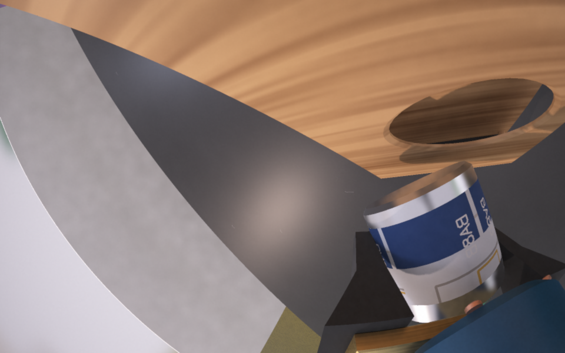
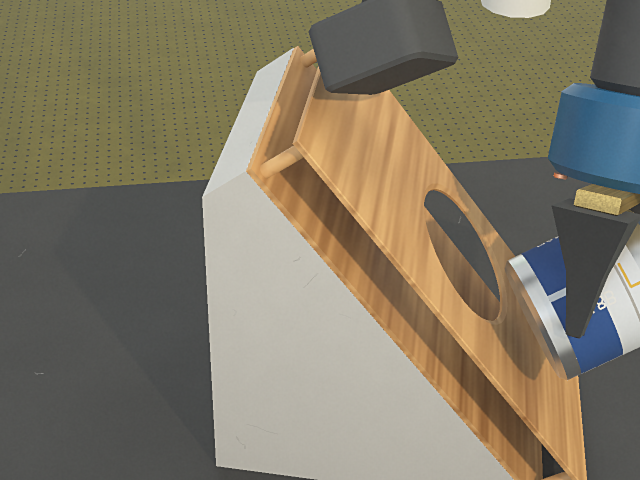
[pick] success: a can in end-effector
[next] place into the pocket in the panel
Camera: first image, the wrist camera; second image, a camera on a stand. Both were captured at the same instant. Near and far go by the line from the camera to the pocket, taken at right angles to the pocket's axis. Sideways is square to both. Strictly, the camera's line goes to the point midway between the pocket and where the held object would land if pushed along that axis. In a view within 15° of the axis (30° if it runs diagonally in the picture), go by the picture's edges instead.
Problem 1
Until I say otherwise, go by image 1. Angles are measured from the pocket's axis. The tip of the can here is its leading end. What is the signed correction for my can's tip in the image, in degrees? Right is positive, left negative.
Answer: 18°
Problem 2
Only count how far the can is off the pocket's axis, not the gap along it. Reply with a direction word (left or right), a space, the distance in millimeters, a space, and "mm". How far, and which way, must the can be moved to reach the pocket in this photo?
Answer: right 25 mm
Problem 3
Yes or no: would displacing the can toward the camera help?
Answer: Yes
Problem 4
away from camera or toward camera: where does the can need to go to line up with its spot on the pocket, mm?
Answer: toward camera, 25 mm
